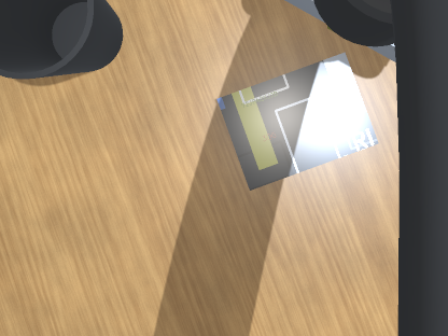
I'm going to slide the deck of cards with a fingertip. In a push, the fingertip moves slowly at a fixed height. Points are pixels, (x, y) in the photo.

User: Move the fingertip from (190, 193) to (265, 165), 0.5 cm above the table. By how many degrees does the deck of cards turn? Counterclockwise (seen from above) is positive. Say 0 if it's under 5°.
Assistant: 14
